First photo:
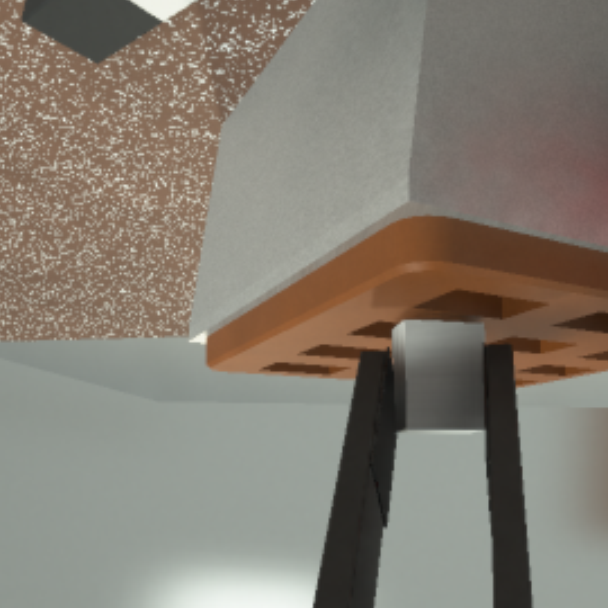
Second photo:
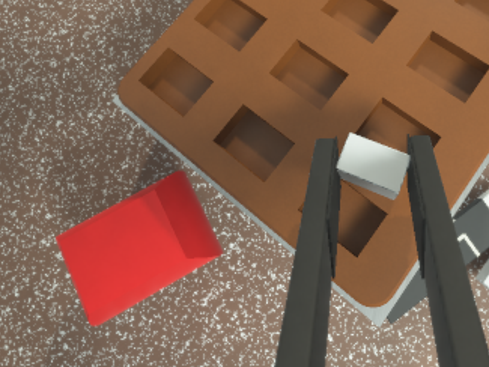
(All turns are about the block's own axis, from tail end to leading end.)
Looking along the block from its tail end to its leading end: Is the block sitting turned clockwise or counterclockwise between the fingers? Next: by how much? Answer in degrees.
23 deg clockwise
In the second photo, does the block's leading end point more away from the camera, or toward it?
away
